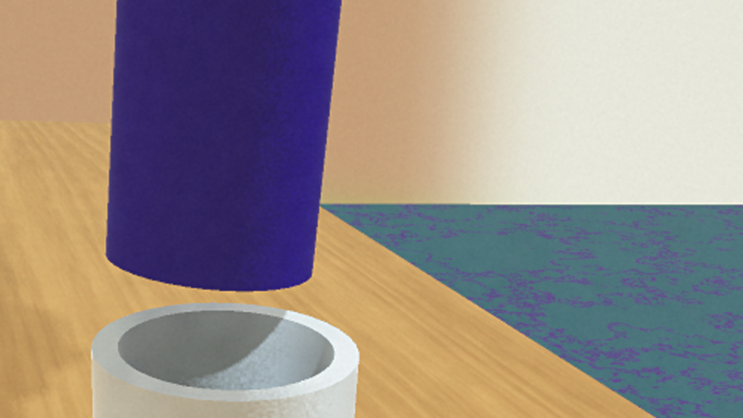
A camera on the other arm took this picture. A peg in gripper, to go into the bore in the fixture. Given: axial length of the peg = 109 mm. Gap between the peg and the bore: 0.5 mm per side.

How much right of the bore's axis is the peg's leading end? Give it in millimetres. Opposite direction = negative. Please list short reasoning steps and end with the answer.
Leading end at [210, 261], bore at [228, 347]
Gap along the axis ≈ 8.3 mm
Pushed straight in, it lands at [209, 327]
Its miss has a component of 18.9 px left
Scale that way ≈ 8.68 px/mm
Offset = 18.9 / 8.68 = 2.2 mm
Answer: -2.2

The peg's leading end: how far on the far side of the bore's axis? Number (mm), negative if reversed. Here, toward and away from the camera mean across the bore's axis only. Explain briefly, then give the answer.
Leading end at [210, 261], bore at [228, 347]
Gap along the axis ≈ 8.3 mm
Pushed straight in, it lands at [209, 327]
Its miss has a component of 18.8 px away from the camera
Scale that way ≈ 3.1 px/mm
Offset = 18.8 / 3.1 = 6.1 mm
Answer: 6.1

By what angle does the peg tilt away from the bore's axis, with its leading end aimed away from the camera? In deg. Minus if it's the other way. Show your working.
If it were straight, the peg would be seen about 72° from end-on
It's seen about 75° from end-on
Its tail end leans 75 - 72 = 3° away from the camera, so its leading end points toward the camera
Answer: -3

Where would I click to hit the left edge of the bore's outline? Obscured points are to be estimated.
[118, 343]

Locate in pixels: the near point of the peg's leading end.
[209, 289]

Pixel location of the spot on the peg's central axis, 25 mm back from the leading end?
[227, 40]

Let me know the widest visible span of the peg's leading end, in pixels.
207 px

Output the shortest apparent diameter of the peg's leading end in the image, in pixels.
52 px

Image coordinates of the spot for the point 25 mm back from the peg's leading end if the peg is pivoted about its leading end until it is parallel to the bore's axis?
[215, 40]
